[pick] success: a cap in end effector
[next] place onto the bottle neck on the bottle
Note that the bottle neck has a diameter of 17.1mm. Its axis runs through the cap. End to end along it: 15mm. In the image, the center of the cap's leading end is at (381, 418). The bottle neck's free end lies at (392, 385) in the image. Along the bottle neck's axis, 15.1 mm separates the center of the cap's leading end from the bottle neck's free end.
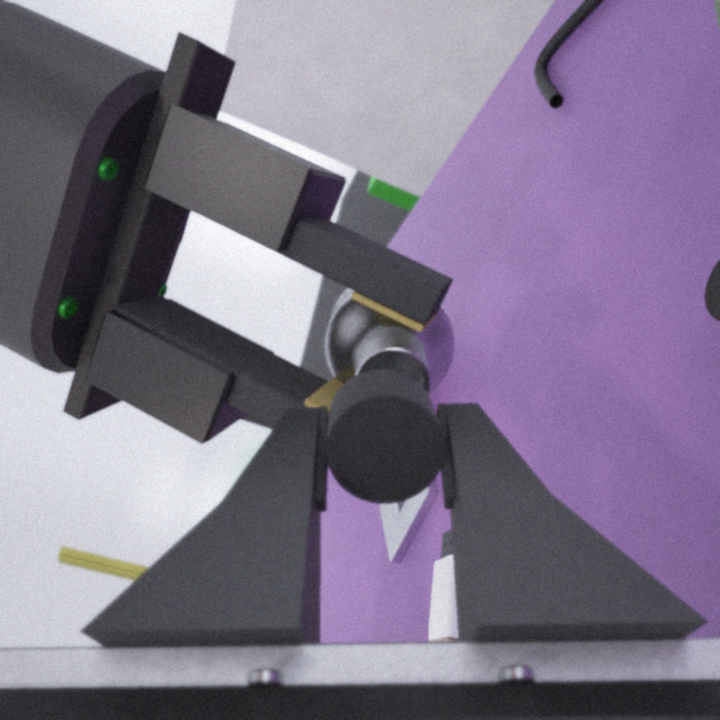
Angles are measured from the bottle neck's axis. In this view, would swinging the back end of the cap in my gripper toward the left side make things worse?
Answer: No
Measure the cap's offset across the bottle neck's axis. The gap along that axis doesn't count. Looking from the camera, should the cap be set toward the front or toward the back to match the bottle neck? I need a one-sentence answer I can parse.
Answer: It should be set toward the front.
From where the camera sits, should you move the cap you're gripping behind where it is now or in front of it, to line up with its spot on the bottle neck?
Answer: In front
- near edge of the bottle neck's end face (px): (390, 348)
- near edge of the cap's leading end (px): (378, 368)
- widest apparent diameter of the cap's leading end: 106 px
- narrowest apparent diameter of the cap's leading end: 97 px
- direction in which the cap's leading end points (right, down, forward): [-0.02, -0.31, 0.95]
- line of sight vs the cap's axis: 23.4°
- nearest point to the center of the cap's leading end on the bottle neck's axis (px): (394, 411)
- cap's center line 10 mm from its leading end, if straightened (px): (382, 440)
